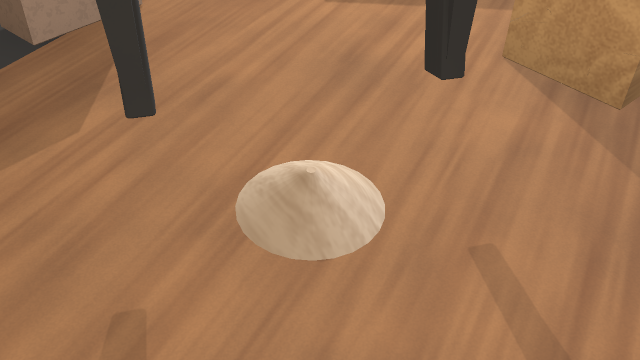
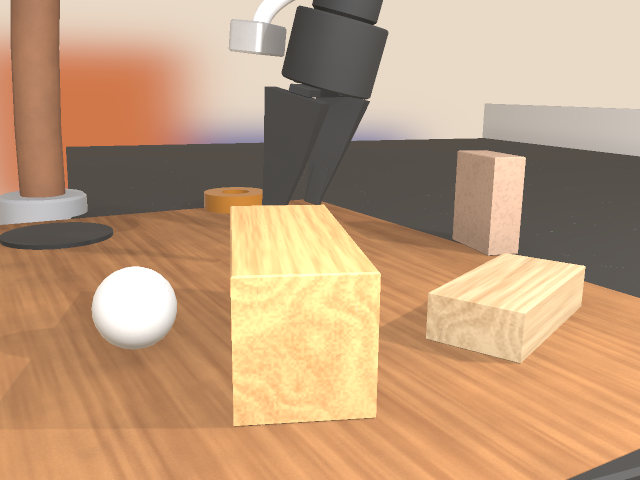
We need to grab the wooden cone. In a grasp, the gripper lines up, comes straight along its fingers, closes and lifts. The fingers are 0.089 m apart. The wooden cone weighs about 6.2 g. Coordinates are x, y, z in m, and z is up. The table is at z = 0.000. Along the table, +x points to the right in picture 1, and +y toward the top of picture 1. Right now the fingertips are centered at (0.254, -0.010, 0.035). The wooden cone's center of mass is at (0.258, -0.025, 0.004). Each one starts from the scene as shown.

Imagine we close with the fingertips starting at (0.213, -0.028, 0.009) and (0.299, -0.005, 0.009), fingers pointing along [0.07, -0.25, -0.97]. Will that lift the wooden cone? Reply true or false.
false

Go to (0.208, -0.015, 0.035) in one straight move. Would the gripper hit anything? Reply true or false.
false

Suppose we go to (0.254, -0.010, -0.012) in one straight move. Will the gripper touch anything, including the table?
Yes

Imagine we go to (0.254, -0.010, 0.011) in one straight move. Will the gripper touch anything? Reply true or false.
false
